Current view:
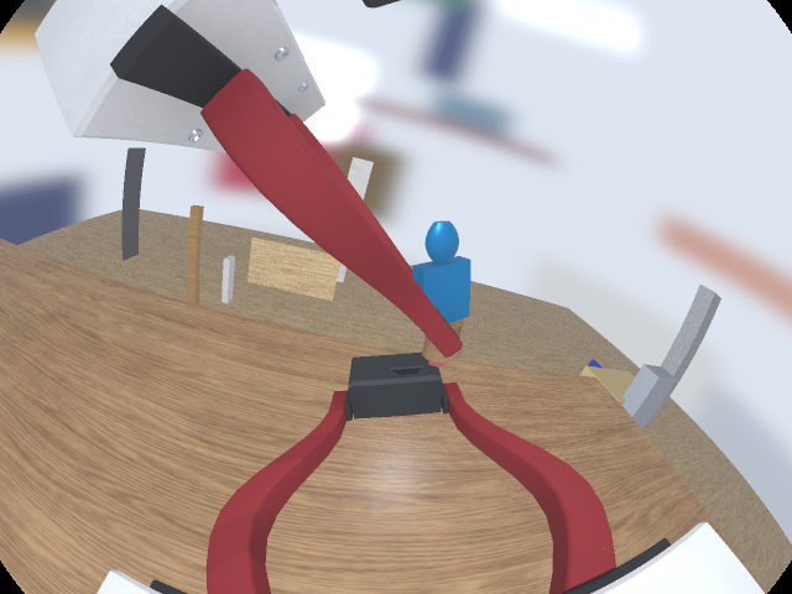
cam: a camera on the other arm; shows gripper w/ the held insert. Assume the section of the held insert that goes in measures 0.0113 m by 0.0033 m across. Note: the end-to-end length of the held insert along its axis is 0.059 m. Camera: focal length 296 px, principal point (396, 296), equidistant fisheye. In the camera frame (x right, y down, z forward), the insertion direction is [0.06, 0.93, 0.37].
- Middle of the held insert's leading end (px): (442, 362)
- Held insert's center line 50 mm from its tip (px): (442, 245)
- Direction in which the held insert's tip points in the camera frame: [0.06, 0.93, 0.37]
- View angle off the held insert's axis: 55°
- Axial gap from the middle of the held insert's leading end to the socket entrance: 5 mm
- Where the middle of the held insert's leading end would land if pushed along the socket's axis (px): (441, 372)
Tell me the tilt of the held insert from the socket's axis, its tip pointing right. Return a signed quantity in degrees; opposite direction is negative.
0
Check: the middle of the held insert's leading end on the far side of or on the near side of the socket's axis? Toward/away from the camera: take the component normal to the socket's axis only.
Near side
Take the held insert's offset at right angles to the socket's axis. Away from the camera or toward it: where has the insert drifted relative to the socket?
Toward it
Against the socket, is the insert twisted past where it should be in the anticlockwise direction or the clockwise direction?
anticlockwise
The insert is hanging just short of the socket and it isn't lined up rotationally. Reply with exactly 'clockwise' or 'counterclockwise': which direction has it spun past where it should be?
counterclockwise
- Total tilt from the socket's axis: 0°
